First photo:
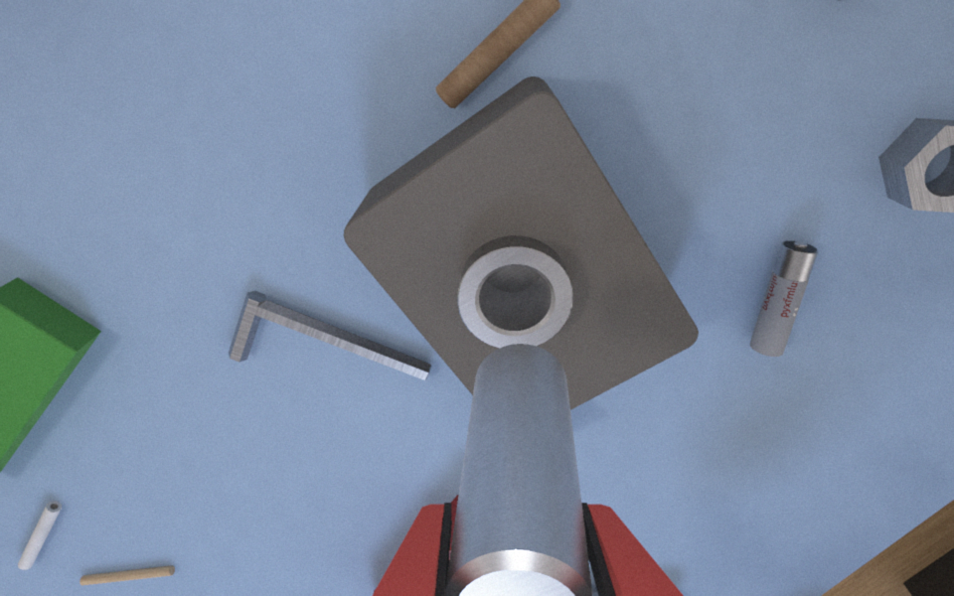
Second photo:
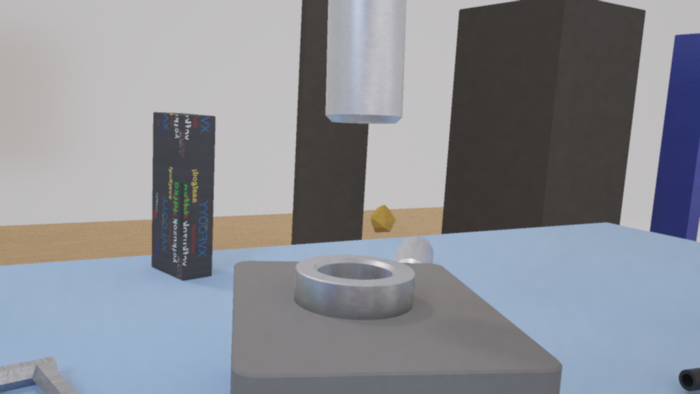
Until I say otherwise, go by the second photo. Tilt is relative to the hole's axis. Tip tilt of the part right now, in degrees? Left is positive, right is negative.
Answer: -2°

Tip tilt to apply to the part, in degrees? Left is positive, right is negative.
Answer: +2°

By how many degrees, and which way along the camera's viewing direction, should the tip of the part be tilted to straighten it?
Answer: 3° away from the camera

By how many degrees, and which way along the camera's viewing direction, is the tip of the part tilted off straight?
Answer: 3° toward the camera
